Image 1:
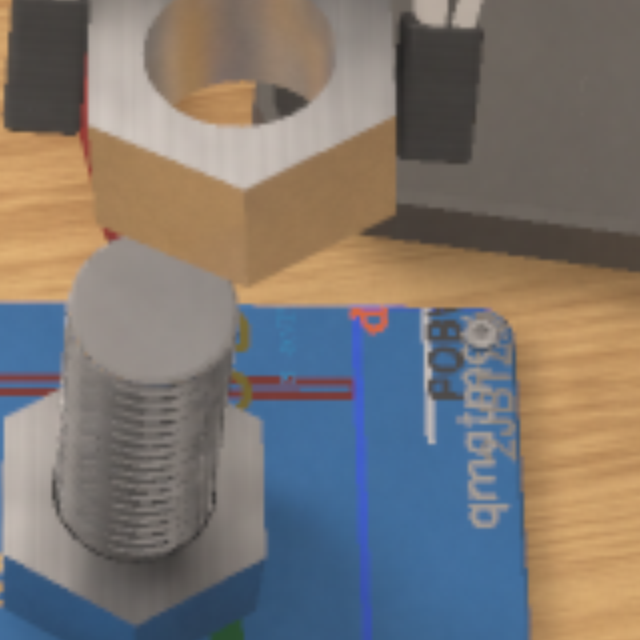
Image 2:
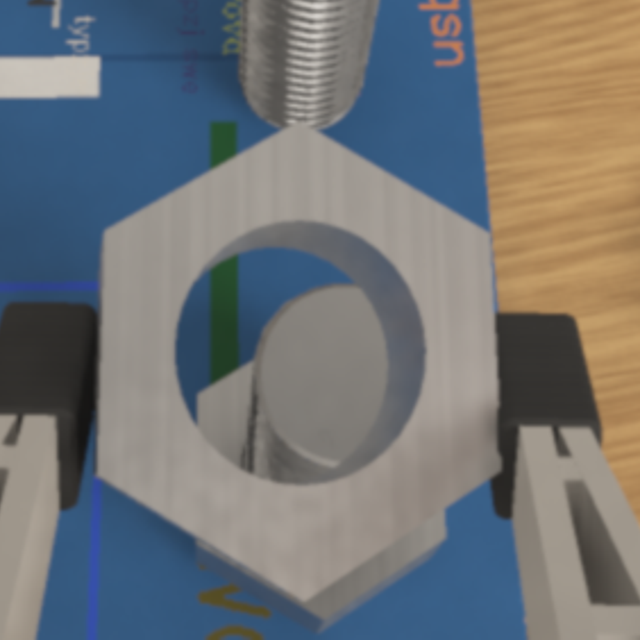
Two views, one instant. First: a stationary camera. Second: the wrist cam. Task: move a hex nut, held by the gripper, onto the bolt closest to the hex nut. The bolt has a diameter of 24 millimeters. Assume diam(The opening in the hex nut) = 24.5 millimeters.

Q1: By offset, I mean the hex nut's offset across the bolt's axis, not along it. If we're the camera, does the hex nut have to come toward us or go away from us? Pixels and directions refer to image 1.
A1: toward us
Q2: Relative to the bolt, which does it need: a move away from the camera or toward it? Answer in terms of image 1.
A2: toward
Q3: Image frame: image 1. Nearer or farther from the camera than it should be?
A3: farther
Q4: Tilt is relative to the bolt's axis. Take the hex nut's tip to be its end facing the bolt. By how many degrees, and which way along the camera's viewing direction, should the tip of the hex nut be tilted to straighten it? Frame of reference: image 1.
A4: 9.6° away from the camera
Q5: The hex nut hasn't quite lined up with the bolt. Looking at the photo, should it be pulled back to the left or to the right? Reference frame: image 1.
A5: It should be pulled back to the left.
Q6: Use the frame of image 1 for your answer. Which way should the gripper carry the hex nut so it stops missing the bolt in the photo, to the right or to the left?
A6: It should carry it to the left.
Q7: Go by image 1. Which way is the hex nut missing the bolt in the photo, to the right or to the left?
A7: It's missing it to the right.
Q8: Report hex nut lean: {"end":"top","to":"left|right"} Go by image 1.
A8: {"end":"top","to":"left"}
